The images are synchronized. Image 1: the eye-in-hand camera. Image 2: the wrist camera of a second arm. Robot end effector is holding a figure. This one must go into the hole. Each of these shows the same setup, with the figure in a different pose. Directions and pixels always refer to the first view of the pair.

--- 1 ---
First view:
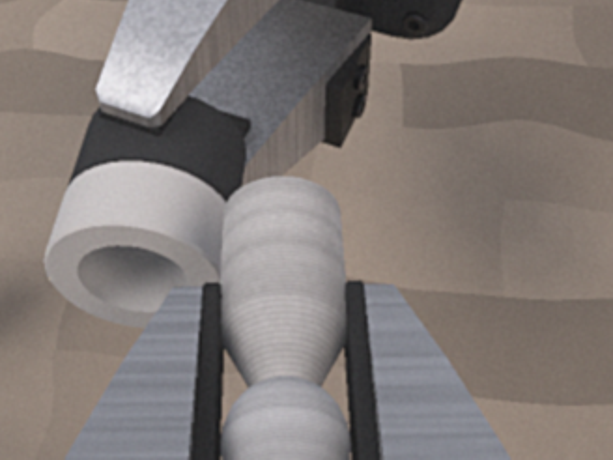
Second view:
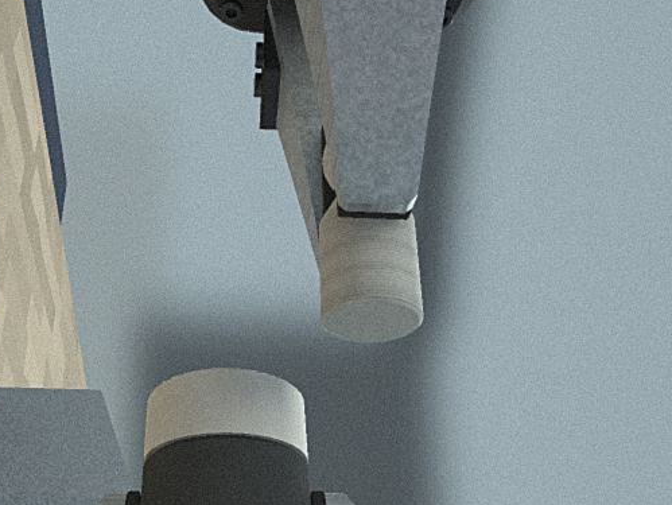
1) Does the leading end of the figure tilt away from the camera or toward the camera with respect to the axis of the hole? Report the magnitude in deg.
4° away
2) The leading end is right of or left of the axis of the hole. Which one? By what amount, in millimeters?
16.4 mm right
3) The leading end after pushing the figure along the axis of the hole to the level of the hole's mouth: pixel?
x=283, y=198

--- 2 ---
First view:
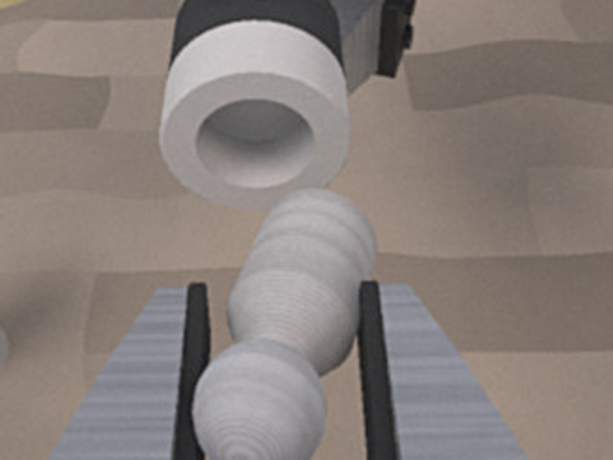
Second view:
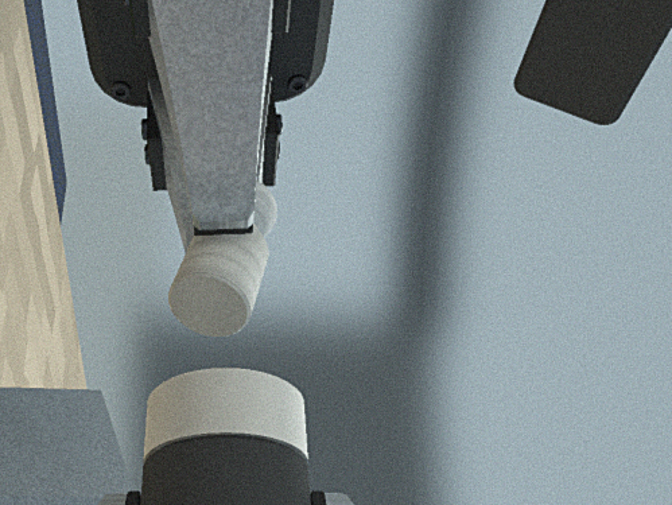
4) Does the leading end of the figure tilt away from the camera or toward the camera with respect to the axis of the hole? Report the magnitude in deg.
14° away
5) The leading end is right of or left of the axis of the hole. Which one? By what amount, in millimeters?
7.6 mm right
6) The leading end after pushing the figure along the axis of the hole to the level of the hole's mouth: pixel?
x=316, y=159

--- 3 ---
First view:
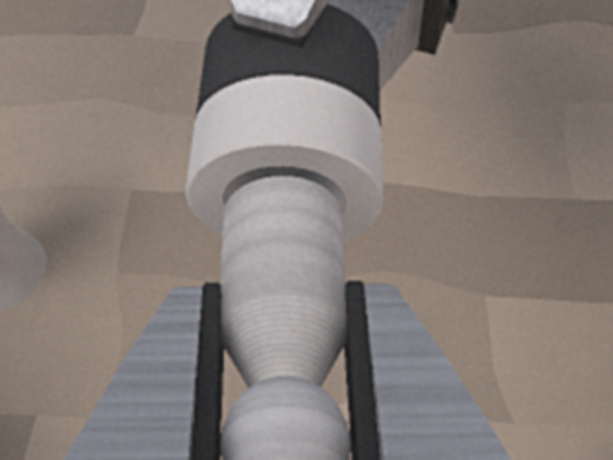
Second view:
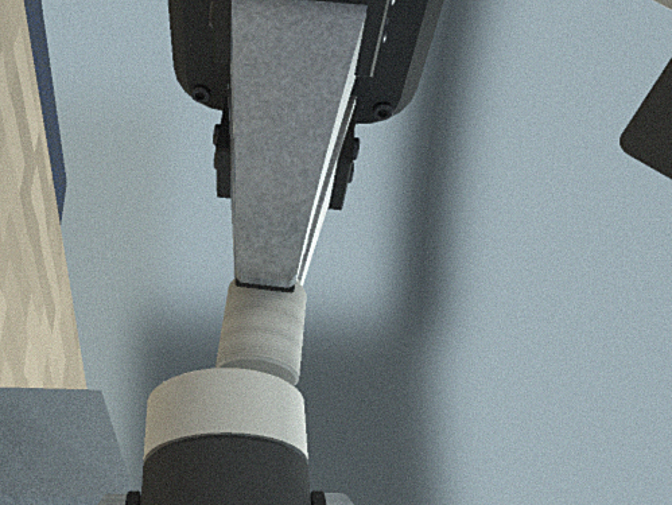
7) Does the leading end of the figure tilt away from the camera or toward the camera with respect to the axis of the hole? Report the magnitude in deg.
8° away
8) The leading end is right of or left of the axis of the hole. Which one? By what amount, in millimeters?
0.2 mm left
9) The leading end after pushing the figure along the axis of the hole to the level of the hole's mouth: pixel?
x=283, y=178
